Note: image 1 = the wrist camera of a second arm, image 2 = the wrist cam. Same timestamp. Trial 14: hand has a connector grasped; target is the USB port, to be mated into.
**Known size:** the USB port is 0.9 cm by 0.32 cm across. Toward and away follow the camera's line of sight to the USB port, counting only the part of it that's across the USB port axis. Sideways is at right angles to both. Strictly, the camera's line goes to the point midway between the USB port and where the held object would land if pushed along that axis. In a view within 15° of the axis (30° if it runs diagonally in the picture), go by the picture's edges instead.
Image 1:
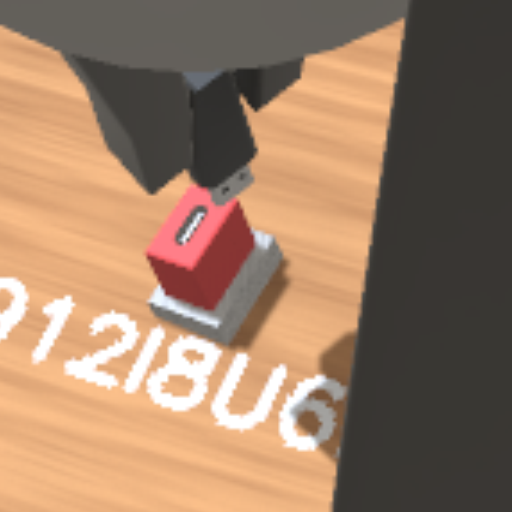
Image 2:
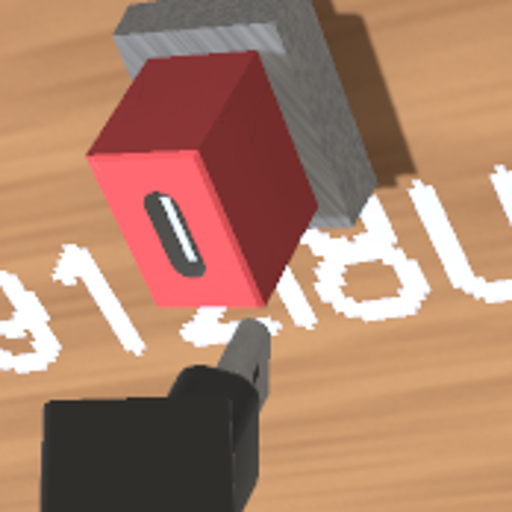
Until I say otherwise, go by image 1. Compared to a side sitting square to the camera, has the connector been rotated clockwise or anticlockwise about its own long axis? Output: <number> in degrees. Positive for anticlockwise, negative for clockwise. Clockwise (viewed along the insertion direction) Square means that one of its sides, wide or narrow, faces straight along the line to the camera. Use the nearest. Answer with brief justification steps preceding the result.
Across its tip, its midline runs from (214, 206) to (252, 177)
Square to the camera, that would run from (210, 200) to (256, 183)
So it's rolled about 23° anticlockwise
=> 23
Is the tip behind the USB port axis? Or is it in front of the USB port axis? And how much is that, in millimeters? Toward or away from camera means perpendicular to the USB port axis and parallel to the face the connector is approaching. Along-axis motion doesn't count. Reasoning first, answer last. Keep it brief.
Image 1: tip at (233, 192), USB port at (190, 225)
Image 2: tip at (254, 357), USB port at (174, 235)
Let g be the gap along the axis, d the offset away from image 1's camera, and s the offset to the right in image 1
s ≈ 9.0 mm
In image 1 it looks 2.0 mm out along the axis: 0.66 g + 0.75 d - 0.02 s = 2.0
In image 2 it looks 9.5 mm across the axis (right is positive): -1.0 d - 0.06 s = 9.5
Solving: g = 14.7 mm, d = -10.0 mm
=> in front, 10.0 mm
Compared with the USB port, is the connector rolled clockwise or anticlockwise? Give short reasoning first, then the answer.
Across its tip, its midline runs from (214, 206) to (252, 177)
Matched to the USB port, that would run from (221, 210) to (245, 174)
So it's rolled about 20° clockwise
=> clockwise
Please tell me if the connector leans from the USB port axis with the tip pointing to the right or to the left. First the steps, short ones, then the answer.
Tip at (233, 192)
20 mm back along its center line: (205, 112)
If it were straight, that would be at (200, 113)
The difference has a component of 4.7 px to the right
At about 6.28 px/mm, that's 4.7 / 6.28 = 0.7 mm
Its tail end leans asin(0.7 / 20) = 2° that way, so its tip points to the left
=> left
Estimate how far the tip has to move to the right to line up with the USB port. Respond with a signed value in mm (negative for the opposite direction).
-9.0
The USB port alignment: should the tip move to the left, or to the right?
left
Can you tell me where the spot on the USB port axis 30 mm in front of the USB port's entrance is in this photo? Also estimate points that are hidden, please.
(140, 113)
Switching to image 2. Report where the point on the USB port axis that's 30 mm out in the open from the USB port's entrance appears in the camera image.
(16, 507)
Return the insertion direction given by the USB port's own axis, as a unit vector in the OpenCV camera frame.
[0.37, -0.73, 0.58]
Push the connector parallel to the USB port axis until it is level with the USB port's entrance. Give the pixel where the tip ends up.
(322, 227)
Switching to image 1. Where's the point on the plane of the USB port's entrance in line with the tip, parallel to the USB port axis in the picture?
(256, 244)
